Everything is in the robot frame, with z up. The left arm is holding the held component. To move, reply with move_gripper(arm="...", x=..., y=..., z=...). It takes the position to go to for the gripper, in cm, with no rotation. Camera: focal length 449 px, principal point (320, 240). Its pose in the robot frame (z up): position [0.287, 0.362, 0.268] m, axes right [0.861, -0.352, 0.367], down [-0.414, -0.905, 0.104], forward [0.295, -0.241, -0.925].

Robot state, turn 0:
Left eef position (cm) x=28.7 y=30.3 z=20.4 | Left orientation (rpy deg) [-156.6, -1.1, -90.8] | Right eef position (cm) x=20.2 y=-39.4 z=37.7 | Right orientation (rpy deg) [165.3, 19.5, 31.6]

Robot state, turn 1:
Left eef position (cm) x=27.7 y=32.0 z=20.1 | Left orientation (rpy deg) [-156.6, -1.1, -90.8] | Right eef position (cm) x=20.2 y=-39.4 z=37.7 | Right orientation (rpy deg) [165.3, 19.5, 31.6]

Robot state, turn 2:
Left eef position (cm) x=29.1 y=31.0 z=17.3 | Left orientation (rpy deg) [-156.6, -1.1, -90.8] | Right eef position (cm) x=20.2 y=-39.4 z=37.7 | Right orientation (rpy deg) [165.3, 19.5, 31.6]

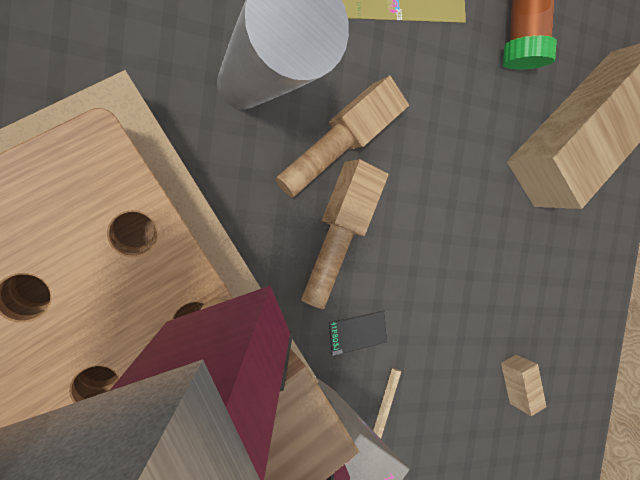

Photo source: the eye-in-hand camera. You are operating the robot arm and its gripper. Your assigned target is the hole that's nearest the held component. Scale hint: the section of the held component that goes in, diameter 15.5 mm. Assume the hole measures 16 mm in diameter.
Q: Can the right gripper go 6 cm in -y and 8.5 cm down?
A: move_gripper(arm="right", x=20.2, y=-45.4, z=29.2)
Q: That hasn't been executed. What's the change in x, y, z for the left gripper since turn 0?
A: x=0.4 y=0.7 z=-3.1
